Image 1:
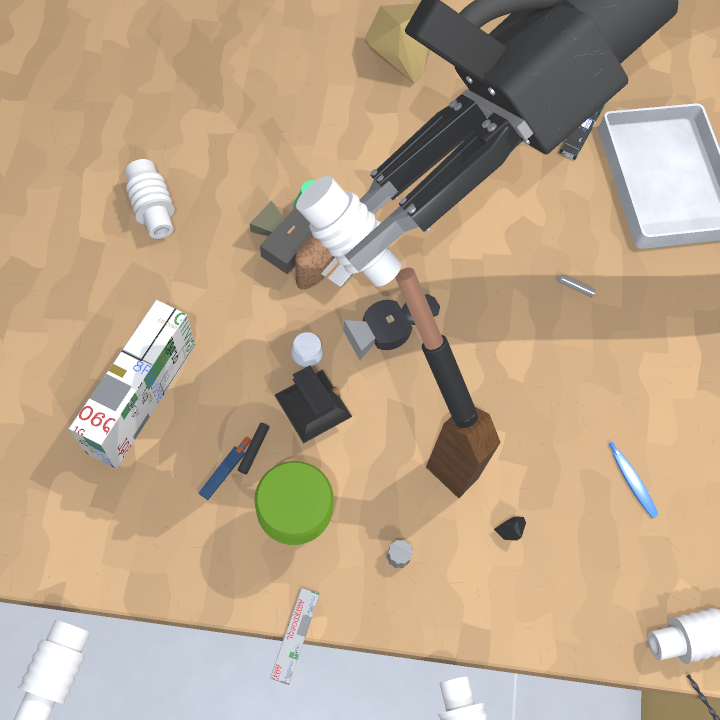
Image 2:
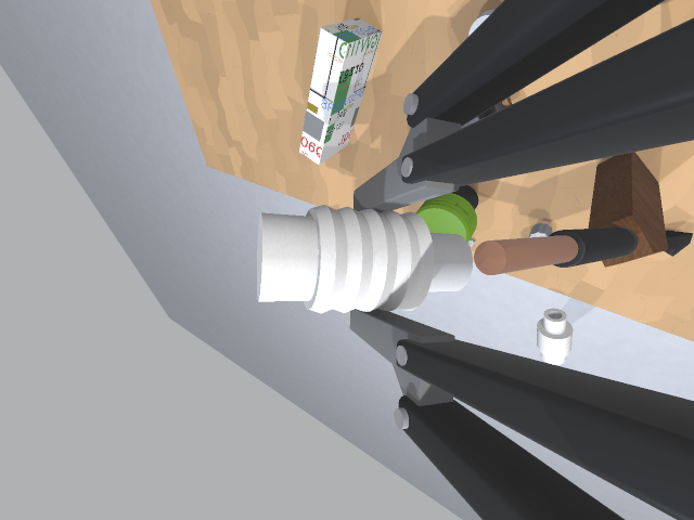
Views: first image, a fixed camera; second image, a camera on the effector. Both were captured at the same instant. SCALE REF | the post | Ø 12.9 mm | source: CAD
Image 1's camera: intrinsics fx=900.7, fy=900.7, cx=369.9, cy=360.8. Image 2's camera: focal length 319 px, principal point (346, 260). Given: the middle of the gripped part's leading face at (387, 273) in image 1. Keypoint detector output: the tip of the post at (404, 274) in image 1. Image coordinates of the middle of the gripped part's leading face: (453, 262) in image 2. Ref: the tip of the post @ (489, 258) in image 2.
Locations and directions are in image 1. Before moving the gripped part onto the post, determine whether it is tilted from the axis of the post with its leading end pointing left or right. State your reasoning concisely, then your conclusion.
Leading end at (387, 273)
50 mm back along its center line: (337, 218)
If it were straight, that would be at (358, 208)
The difference has a component of 23.6 px left
At about 1.69 px/mm, that's 23.6 / 1.69 = 14.0 mm
Its back end leans asin(14.0 / 50) = 16° that way, so its leading end points right
Answer: right
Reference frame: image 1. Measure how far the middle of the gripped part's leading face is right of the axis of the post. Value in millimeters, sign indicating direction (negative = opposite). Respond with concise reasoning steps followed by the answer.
Leading end at (387, 273), post at (404, 274)
Gap along the axis ≈ 7.8 mm
Pushed straight on, it lands at (391, 282)
Its miss has a component of 15.6 px left
Scale that way ≈ 1.59 px/mm
Offset = 15.6 / 1.59 = 9.8 mm
Answer: -9.8
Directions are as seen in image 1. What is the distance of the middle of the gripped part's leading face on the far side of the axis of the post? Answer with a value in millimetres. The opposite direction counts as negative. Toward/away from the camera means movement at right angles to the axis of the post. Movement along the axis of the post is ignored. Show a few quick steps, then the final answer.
Image 1: leading end at (387, 273), post at (404, 274)
Image 2: leading end at (453, 262), post at (489, 258)
Let g be the gap along the axis, d the offset away from image 1's camera, and s the offset to the right in image 1
s ≈ -9.8 mm
In image 1 it looks 4.9 mm out along the axis: 0.83 g + 0.56 d + 0.01 s = 4.9
In image 2 it looks 0.1 mm across the axis (down is positive): -0.97 d + 0.26 s = 0.1
Solving: g = 7.9 mm, d = -2.7 mm
Answer: -2.7
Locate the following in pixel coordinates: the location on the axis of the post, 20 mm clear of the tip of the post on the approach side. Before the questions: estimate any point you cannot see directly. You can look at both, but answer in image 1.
(394, 249)
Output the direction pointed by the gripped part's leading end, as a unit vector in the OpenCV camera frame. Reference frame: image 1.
[0.60, 0.60, 0.53]
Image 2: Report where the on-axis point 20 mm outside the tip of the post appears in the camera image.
(455, 262)
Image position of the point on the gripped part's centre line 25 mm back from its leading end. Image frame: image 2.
(394, 261)
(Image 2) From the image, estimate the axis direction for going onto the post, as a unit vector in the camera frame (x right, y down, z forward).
[0.83, -0.08, 0.56]
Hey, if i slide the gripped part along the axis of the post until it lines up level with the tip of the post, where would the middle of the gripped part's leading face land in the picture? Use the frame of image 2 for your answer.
(465, 261)
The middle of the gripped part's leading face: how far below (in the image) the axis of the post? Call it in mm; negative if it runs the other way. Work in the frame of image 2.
0.1
